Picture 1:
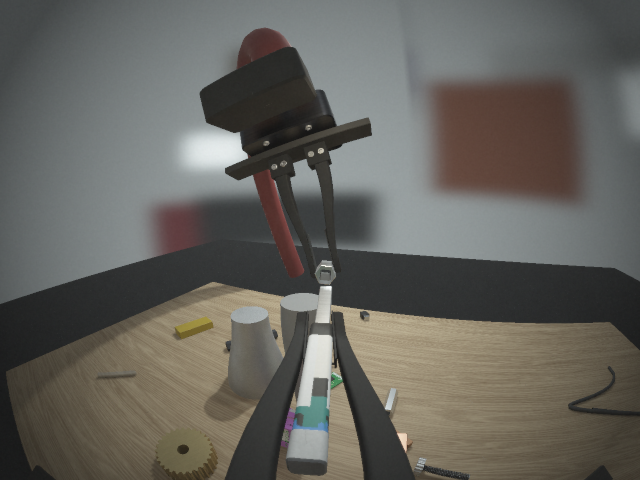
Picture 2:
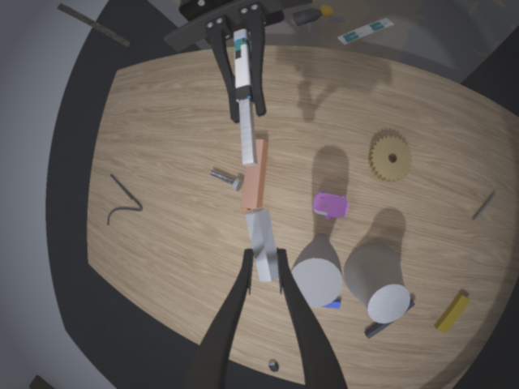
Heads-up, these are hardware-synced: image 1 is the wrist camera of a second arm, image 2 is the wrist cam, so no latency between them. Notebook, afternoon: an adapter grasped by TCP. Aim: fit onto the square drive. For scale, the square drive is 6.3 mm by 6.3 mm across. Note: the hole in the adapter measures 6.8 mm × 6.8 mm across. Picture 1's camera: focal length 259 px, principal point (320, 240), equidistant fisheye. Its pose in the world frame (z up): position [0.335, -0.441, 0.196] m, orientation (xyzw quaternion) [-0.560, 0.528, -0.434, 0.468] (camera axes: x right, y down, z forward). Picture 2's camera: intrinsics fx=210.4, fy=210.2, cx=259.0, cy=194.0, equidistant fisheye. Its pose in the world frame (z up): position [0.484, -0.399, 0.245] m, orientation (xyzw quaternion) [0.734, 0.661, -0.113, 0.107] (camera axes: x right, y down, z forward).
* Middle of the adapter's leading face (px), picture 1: (325, 275)
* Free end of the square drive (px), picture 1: (325, 291)
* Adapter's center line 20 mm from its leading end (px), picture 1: (325, 271)
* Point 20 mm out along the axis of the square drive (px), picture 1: (327, 277)
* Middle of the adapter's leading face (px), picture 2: (256, 210)
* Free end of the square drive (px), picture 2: (250, 164)
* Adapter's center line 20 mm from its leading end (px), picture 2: (263, 246)
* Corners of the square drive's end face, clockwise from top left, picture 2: (242, 164), (253, 162), (257, 164), (246, 166)
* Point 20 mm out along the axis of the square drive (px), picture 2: (252, 202)
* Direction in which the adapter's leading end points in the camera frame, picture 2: [-0.19, -0.97, -0.14]
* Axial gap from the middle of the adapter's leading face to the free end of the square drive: 24.0 mm
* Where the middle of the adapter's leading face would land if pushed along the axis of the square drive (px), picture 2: (252, 164)
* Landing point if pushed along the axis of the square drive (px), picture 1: (323, 292)
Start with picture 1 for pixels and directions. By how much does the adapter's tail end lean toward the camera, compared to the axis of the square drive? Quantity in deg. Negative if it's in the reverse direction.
-15
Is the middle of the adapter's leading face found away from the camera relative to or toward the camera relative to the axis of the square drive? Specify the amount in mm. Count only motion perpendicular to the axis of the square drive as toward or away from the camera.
0.4 mm away
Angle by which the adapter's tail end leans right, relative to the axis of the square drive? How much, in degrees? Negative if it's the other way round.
-1
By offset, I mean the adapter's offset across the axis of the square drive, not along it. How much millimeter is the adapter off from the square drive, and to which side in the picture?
1.3 mm to the left
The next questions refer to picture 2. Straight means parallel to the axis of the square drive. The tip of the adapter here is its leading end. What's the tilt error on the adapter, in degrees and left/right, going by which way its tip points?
7° left
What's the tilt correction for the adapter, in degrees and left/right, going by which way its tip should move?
7° right
